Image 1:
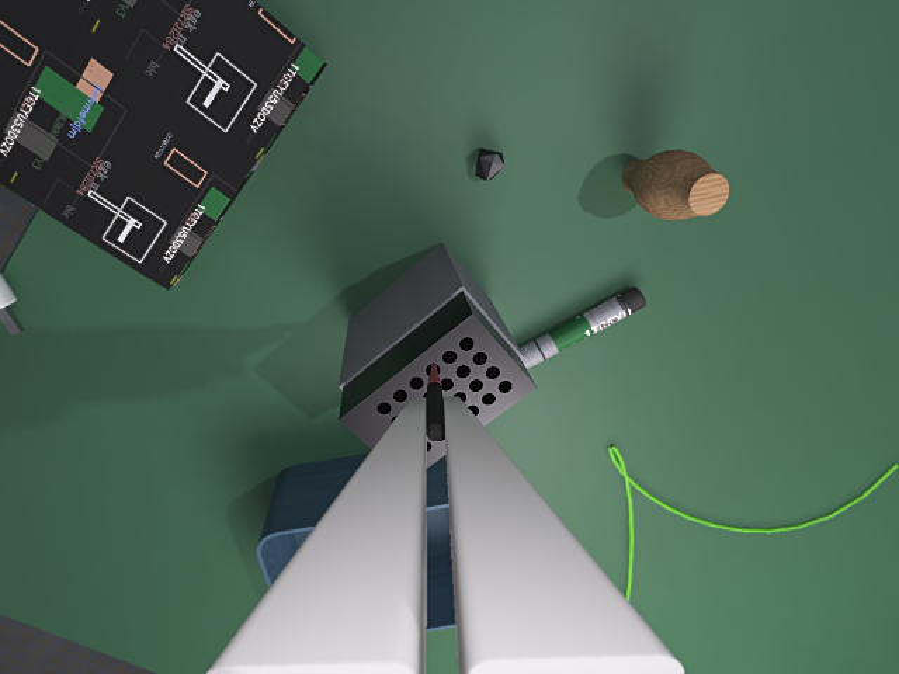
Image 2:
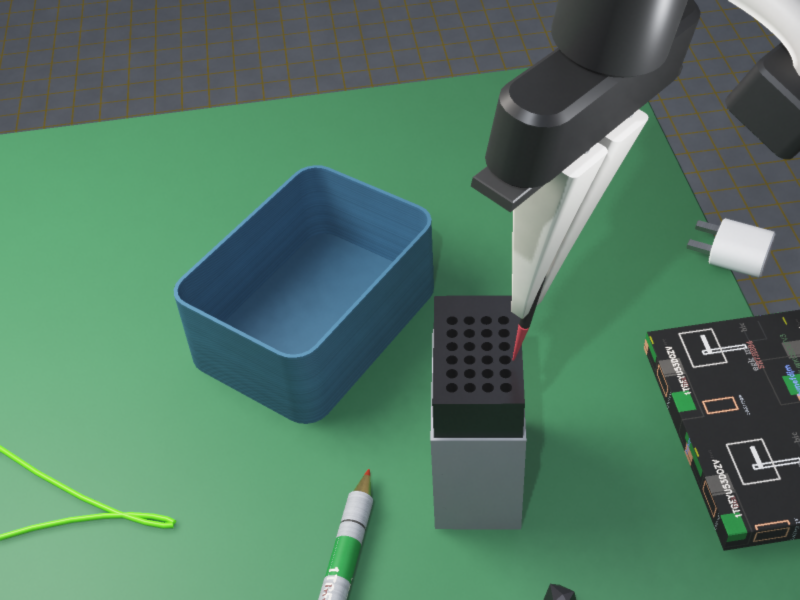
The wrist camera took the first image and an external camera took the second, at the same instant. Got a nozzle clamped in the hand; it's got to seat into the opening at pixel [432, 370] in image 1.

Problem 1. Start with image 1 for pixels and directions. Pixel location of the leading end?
(433, 363)
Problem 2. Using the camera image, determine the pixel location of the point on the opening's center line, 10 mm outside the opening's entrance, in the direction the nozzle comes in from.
(435, 381)
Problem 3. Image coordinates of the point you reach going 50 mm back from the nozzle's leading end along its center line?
(435, 410)
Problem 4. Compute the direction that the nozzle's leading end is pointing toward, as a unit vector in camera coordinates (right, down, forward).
[-0.01, -0.26, 0.96]
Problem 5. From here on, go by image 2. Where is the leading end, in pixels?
(513, 359)
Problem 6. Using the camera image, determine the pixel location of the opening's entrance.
(505, 359)
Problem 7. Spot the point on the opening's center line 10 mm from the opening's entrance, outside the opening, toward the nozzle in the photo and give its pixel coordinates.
(505, 347)
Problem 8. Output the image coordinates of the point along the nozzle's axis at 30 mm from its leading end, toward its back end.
(524, 324)
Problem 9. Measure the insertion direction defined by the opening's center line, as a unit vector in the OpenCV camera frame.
[0.05, 0.68, 0.73]
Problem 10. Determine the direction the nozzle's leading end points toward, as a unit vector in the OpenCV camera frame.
[-0.12, 0.65, 0.75]
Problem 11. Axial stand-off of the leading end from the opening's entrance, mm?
4.4 mm
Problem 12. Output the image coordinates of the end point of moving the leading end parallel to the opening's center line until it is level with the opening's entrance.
(513, 364)
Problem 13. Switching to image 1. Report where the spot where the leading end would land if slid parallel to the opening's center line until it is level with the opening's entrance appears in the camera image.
(433, 359)
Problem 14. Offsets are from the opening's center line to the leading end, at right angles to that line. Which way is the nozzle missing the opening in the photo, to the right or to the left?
It's missing it to the right.
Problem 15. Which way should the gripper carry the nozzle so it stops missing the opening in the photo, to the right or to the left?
It should carry it to the left.
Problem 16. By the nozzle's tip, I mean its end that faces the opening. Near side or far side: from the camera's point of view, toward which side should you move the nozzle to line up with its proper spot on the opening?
Far side
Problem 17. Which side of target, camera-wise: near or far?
Near.
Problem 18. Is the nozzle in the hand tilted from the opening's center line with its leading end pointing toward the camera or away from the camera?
away
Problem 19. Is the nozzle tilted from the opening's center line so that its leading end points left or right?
right
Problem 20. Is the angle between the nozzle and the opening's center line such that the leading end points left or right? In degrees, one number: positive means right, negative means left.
3
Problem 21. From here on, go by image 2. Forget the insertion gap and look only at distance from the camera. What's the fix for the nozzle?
Move it away from the camera.
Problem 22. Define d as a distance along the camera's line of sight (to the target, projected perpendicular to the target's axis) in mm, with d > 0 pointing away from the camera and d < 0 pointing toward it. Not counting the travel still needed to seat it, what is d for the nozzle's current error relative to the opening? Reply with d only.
-3.3
